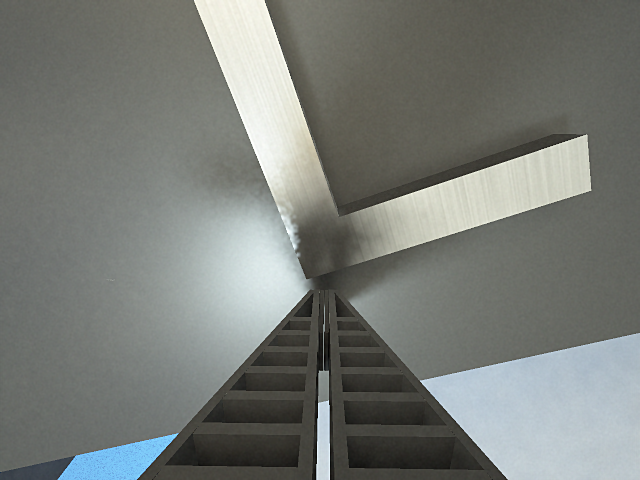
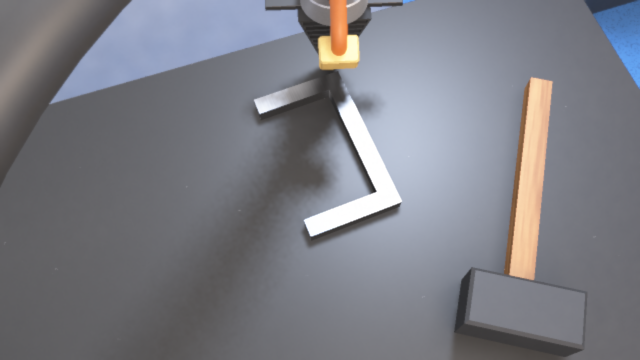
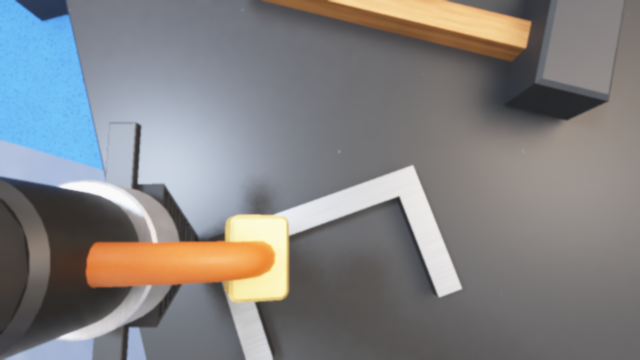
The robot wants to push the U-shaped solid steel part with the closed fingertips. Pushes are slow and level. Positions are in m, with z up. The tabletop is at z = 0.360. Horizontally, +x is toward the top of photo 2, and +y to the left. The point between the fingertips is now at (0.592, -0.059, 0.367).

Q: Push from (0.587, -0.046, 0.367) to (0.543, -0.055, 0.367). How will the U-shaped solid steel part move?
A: It slides along with almost no turn.
